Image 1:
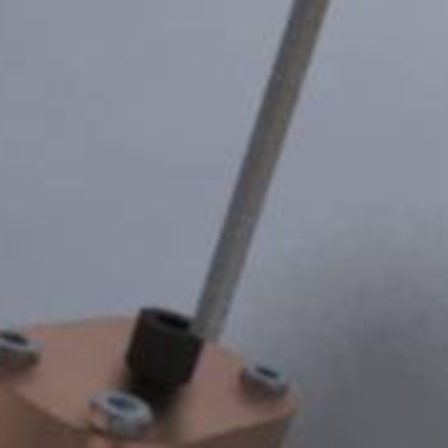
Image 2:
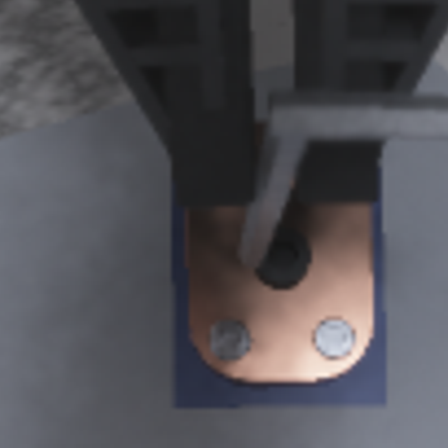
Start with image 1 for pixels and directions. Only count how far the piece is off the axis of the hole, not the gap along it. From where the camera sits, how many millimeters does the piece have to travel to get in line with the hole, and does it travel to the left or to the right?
3.4 mm, to the left
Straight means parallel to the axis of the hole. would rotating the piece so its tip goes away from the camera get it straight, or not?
yes
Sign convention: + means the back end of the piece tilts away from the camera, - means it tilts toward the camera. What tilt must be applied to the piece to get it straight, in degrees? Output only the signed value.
-3
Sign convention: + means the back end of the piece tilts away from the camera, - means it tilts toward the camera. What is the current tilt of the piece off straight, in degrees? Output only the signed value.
+3
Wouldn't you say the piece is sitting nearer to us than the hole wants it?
Yes
